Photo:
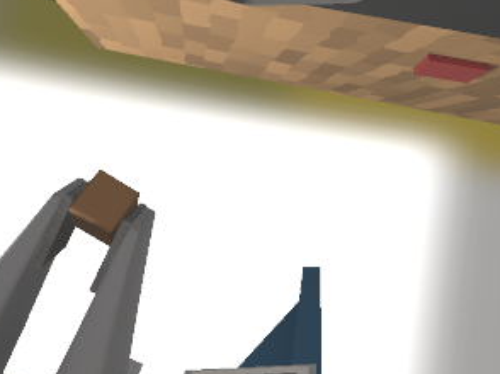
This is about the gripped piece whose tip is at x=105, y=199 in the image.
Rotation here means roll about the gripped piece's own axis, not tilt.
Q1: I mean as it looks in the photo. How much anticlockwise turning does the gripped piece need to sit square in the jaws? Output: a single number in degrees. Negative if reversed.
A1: 6
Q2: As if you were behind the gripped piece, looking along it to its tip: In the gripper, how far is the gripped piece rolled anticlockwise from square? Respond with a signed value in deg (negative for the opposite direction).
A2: 6
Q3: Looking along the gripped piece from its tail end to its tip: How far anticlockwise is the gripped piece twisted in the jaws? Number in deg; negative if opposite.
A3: 6
